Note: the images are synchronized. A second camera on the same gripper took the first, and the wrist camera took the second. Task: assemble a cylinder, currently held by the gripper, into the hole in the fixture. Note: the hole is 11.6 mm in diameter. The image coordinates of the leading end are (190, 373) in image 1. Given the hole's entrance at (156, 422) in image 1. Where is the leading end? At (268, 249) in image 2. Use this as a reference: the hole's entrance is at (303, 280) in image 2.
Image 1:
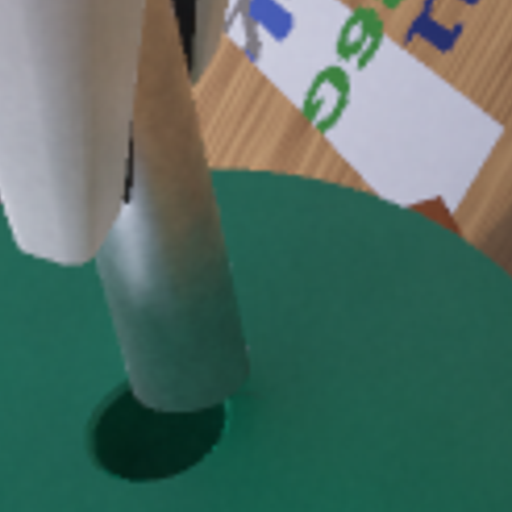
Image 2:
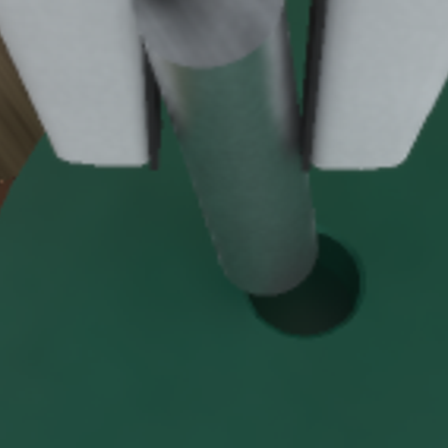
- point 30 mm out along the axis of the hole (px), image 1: (29, 129)
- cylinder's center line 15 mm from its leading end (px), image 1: (152, 218)
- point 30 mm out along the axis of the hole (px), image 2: (334, 125)
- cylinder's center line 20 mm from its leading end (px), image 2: (243, 144)
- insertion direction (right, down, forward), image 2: [0.02, 0.28, 0.96]
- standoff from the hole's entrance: 2.3 mm
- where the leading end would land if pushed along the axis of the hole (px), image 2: (267, 258)
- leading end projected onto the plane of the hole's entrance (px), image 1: (197, 391)

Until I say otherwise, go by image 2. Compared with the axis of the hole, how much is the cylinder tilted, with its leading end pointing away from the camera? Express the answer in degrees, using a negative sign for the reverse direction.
0

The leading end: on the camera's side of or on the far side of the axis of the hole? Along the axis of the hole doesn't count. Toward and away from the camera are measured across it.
far side

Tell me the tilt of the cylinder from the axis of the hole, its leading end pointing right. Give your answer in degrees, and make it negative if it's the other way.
9

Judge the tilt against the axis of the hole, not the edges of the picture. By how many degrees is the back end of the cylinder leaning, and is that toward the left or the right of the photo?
9°, toward the left.

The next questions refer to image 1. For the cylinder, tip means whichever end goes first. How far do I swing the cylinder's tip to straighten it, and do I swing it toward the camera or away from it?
6°, away from the camera
